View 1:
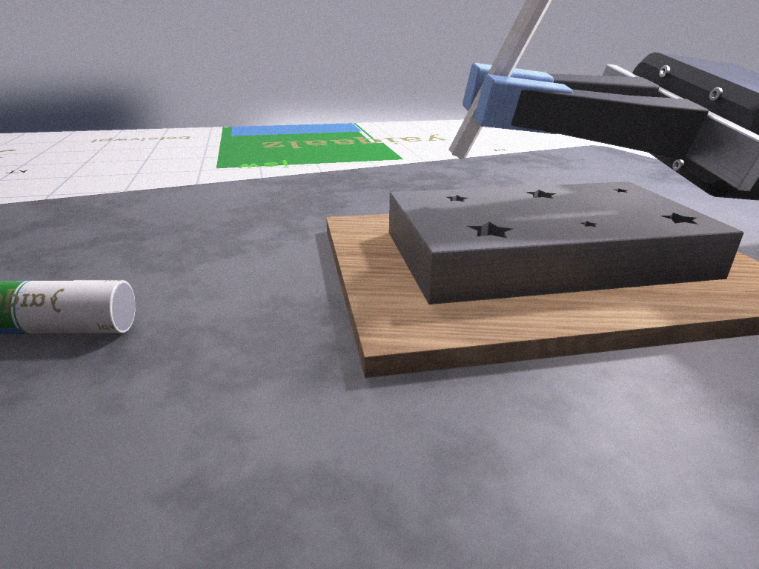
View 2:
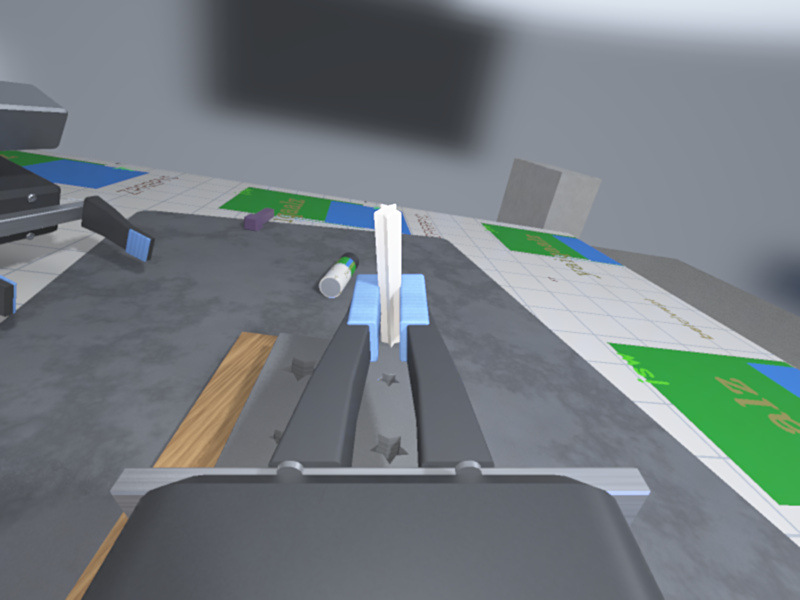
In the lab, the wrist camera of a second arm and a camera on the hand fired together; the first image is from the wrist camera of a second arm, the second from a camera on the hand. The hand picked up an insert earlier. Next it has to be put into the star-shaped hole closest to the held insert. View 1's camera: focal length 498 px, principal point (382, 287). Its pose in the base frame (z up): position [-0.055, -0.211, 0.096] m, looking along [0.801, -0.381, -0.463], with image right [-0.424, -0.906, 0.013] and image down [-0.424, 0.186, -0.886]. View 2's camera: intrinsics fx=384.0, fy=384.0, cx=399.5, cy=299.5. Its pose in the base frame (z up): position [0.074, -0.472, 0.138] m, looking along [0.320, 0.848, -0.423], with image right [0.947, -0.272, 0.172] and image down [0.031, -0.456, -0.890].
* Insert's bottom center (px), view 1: (456, 155)
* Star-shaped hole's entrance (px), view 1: (456, 198)
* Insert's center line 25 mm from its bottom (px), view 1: (486, 99)
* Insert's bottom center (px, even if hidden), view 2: (391, 340)
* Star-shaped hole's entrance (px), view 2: (388, 378)
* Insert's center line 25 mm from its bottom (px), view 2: (390, 302)
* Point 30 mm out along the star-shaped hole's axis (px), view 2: (399, 323)
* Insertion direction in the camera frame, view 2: [-0.17, 0.89, 0.42]
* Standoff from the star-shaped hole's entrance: 19.7 mm
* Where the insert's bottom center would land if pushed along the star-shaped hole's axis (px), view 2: (384, 375)
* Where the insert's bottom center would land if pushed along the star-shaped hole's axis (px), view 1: (453, 200)
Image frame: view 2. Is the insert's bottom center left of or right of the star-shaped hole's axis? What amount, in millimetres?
2.3 mm left
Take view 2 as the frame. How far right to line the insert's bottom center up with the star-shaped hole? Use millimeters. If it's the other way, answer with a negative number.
2.3
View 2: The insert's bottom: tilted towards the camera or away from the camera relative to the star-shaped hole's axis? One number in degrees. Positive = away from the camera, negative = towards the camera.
22.6
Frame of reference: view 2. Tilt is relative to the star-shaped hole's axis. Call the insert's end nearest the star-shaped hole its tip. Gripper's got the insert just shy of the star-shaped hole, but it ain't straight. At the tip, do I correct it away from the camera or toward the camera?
Toward
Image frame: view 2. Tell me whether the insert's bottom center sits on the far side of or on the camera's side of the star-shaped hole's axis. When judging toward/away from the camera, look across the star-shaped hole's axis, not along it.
Far side
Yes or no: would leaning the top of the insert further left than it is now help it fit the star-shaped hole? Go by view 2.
no
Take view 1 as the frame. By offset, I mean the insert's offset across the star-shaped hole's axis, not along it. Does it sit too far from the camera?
No.
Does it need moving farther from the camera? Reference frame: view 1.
Yes.
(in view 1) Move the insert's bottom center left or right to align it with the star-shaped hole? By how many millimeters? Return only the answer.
1.6 mm right
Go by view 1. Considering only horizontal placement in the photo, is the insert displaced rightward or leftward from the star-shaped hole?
It's displaced leftward.
